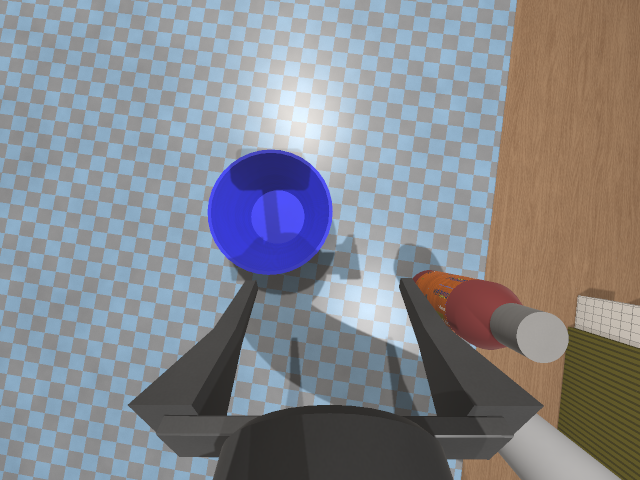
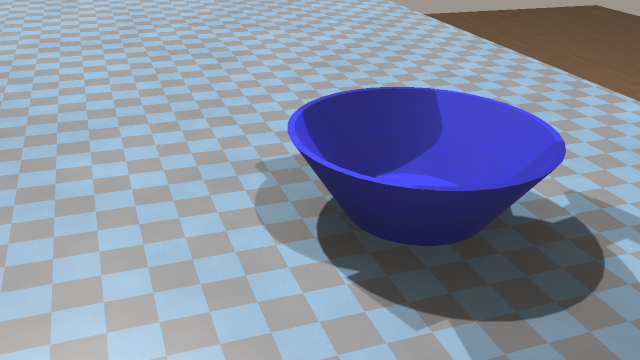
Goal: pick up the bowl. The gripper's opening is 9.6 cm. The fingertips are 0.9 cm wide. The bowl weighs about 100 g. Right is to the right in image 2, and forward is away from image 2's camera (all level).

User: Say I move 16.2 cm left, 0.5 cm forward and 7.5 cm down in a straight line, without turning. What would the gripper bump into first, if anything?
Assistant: Nothing
